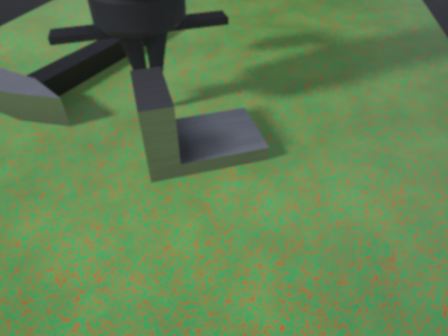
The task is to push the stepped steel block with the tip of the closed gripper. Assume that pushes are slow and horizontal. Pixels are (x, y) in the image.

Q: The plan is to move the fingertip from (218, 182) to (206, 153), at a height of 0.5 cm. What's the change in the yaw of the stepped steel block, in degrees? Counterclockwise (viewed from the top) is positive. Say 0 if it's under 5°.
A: 9
